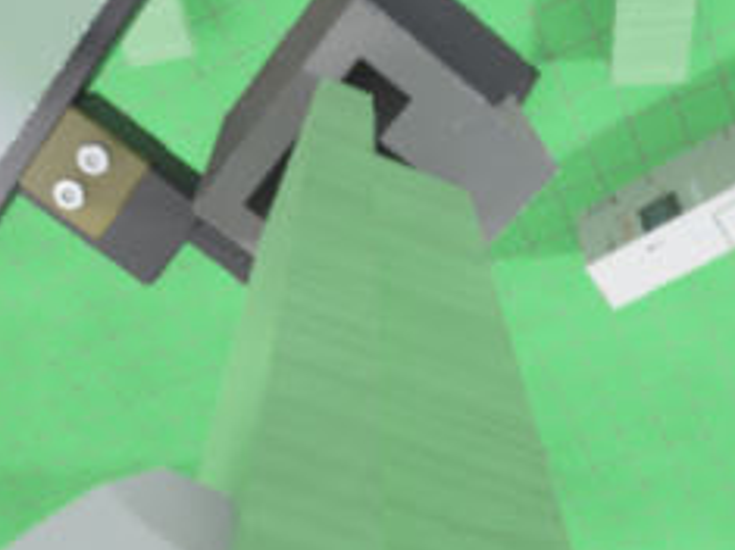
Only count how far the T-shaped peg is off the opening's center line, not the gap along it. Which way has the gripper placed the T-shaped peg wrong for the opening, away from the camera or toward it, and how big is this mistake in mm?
Toward the camera, 0.9 mm.
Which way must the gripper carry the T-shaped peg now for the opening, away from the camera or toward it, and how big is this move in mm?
Away from the camera, 0.9 mm.
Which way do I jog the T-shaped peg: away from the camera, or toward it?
away
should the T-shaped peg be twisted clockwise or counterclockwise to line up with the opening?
clockwise
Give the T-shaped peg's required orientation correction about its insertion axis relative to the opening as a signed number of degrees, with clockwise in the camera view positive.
17°
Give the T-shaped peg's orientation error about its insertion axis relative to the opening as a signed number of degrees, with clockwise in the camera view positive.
-17°
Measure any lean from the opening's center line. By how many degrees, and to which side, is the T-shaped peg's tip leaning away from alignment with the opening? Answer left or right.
2 degrees, right
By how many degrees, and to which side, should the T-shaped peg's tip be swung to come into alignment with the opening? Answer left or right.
2 degrees, left
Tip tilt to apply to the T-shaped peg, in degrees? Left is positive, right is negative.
+2°
